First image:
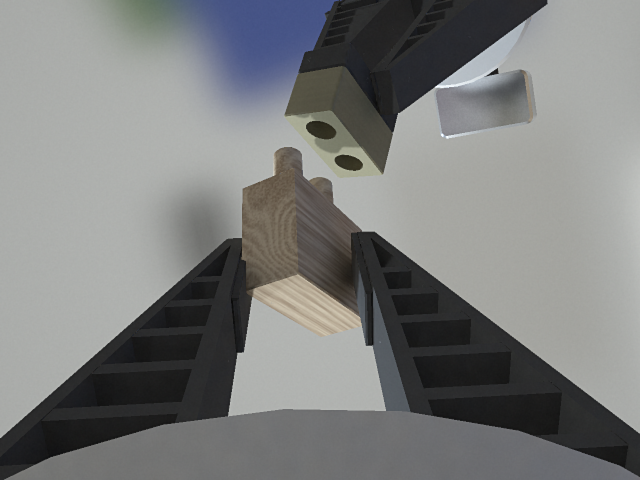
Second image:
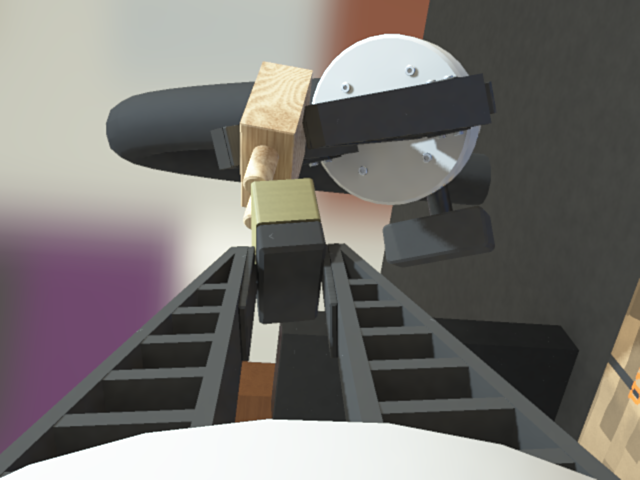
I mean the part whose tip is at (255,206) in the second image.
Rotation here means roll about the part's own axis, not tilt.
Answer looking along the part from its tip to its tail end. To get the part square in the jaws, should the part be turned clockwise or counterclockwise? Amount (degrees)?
30.0 degrees counterclockwise

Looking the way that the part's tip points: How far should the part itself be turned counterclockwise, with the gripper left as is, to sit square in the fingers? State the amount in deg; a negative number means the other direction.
-30.0

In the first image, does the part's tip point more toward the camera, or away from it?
away

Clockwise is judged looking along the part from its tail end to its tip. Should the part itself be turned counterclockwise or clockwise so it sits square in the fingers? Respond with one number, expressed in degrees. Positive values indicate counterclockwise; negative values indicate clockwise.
-30.0
